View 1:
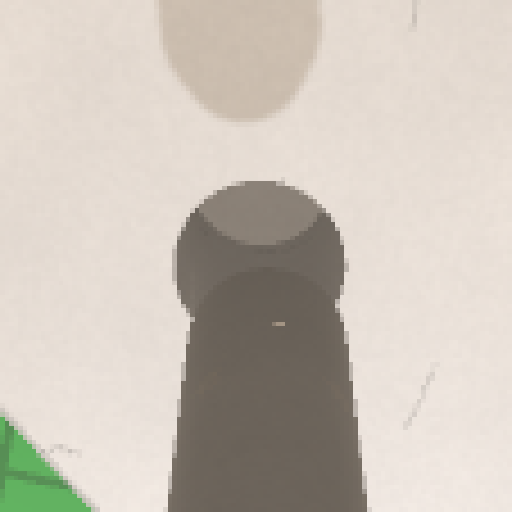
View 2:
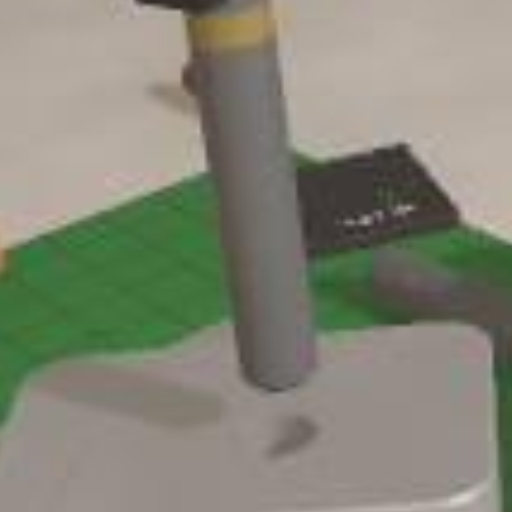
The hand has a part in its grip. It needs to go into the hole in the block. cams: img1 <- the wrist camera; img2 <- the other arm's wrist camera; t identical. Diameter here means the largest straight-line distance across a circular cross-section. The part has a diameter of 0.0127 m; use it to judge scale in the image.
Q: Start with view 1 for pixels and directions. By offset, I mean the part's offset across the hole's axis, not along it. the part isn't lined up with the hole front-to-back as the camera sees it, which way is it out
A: back, away from the camera
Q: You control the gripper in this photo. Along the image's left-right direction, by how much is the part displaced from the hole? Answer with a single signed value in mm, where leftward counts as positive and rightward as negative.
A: -0.7 mm
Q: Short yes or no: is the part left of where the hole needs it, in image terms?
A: No
